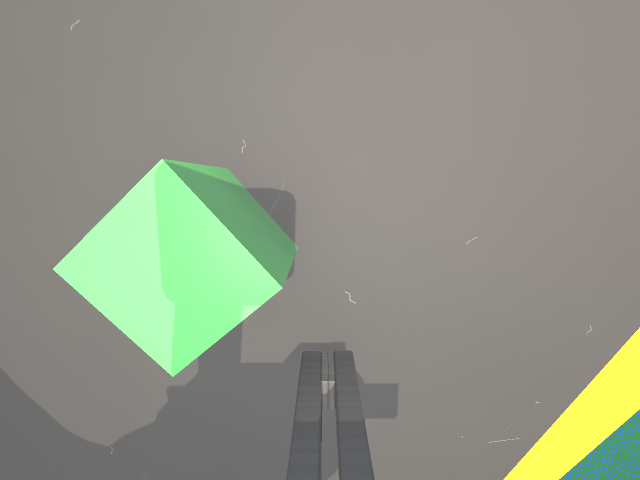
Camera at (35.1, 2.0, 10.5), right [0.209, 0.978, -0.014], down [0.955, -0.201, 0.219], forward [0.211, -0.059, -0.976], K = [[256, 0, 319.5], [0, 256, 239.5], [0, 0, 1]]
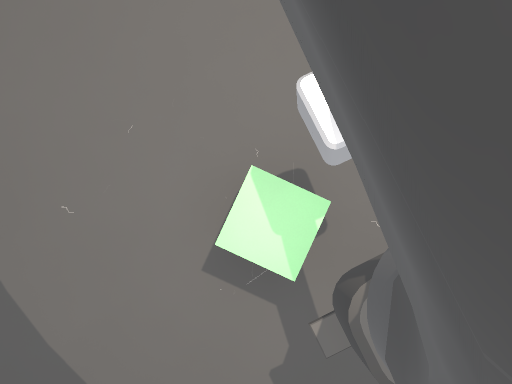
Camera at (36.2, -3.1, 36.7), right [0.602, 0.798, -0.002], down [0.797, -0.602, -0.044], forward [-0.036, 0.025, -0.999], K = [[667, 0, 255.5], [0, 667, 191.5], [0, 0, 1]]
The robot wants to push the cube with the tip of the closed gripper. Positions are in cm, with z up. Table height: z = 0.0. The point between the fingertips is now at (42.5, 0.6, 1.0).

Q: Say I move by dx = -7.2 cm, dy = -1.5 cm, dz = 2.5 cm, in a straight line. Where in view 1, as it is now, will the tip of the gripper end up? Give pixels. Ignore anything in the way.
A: (222, 211)

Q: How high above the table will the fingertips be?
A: 3.5 cm

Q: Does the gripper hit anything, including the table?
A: Yes.
